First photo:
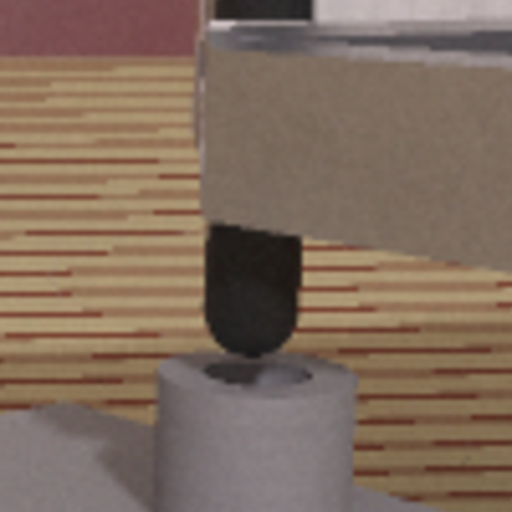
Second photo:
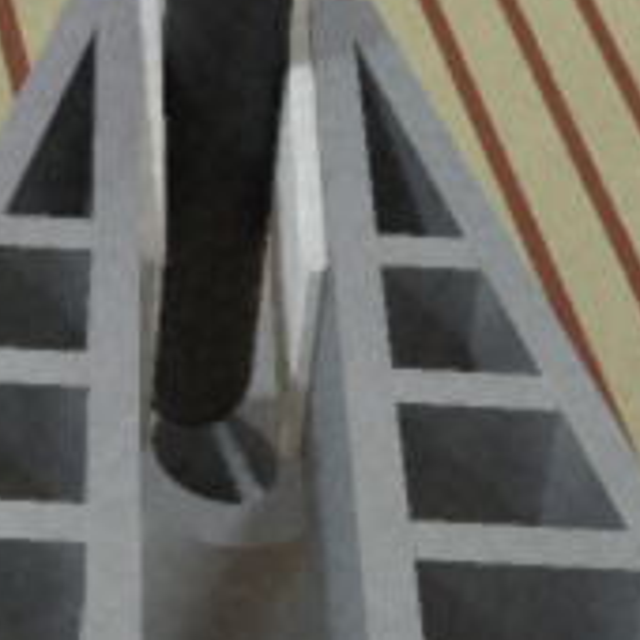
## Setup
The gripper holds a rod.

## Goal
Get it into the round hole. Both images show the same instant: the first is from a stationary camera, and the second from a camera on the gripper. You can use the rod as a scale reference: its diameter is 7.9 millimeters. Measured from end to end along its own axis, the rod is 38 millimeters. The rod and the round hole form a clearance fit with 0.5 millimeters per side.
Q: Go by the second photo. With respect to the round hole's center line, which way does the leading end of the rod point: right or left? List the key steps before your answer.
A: Leading end at [189, 411]
30 mm back along its center line: [224, 49]
If it were straight, that would be at [327, 68]
The difference has a component of 103.0 px left
At about 16.22 px/mm, that's 103.0 / 16.22 = 6.4 mm
Its rear end leans asin(6.4 / 30) = 12° that way, so its leading end points right
=> right
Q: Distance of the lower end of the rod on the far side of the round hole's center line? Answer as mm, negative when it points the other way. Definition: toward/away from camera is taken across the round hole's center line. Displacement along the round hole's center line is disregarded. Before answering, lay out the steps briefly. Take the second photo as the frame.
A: The second photo: leading end at [189, 411], round hole at [215, 453]
The first photo: leading end at [249, 352], round hole at [257, 373]
Let g be the gap along the axis, d the offset away from the second photo's camera, and s the offset to the right in the second photo
s ≈ -2.7 mm
In the second photo it looks 1.9 mm out along the axis: 0.75 g + 0.67 d + 0.01 s = 1.9
In the first photo it looks -0.7 mm across the axis (right is positive): -0.98 d + 0.21 s = -0.7
Solving: g = 2.4 mm, d = 0.1 mm
=> 0.1
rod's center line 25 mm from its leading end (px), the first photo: [262, 71]
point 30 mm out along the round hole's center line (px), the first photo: [274, 14]
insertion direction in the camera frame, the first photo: [-0.05, 0.96, 0.28]
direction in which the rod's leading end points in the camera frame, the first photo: [-0.05, 0.87, 0.48]
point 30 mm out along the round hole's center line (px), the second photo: [354, 116]
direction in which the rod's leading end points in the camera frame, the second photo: [-0.05, 0.84, 0.53]
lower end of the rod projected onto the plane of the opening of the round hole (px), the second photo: [179, 436]
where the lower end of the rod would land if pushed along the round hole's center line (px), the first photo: [248, 380]
